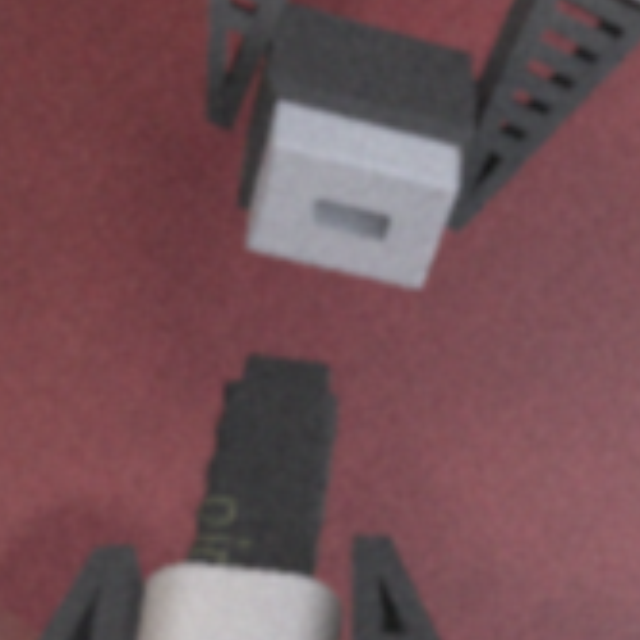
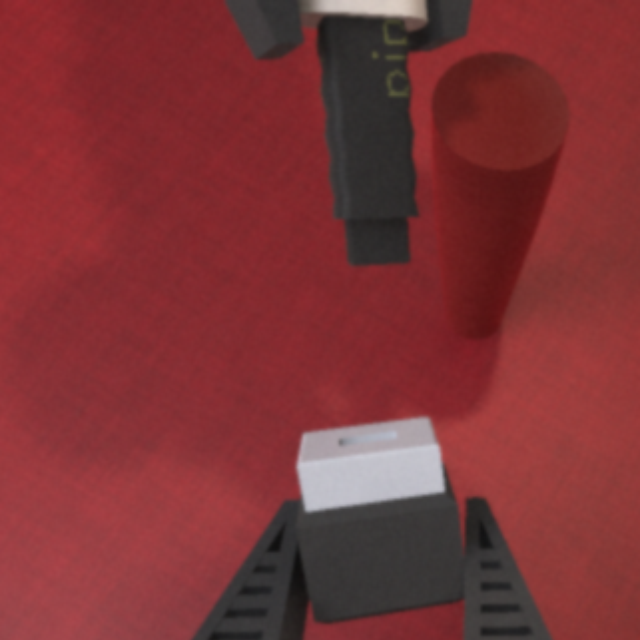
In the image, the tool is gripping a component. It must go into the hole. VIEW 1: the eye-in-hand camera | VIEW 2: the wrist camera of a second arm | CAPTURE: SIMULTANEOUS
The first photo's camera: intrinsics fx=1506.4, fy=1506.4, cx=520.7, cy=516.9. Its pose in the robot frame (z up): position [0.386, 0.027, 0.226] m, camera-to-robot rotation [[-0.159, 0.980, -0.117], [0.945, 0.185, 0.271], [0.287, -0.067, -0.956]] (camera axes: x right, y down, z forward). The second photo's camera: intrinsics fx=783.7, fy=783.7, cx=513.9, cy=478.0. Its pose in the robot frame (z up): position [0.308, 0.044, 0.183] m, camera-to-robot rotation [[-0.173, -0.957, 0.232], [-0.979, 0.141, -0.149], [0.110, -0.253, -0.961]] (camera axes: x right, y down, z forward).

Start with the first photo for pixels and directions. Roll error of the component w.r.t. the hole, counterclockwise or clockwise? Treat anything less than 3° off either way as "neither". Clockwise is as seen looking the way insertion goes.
Counterclockwise

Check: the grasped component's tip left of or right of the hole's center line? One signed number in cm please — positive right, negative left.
-0.47

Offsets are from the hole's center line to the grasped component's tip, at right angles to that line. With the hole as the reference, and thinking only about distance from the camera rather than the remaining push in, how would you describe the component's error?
Closer to the camera than the target

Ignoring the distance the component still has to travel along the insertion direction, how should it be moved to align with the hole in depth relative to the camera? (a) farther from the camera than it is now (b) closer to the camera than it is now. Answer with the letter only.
a

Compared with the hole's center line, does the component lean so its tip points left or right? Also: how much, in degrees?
Right, 3°

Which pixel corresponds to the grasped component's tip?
(288, 369)

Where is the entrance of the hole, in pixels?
(350, 220)

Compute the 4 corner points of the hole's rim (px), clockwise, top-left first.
(315, 197), (393, 216), (384, 242), (307, 223)

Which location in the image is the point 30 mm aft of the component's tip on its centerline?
(240, 639)

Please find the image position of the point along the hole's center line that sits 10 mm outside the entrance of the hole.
(346, 285)

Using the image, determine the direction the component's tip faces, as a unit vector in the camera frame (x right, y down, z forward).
[0.02, -0.76, 0.65]

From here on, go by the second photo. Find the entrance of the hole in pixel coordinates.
(367, 438)

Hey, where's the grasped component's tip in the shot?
(379, 264)

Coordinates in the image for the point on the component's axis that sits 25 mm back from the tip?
(362, 44)

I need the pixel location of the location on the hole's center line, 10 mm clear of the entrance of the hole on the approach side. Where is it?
(356, 367)

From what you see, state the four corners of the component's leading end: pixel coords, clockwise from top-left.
(347, 264), (405, 261), (411, 263), (351, 266)

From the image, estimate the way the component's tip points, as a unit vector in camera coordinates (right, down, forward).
[0.02, 0.94, 0.35]

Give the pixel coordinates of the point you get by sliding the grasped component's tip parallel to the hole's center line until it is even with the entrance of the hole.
(402, 433)

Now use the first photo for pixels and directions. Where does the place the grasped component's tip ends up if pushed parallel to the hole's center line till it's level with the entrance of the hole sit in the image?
(303, 208)
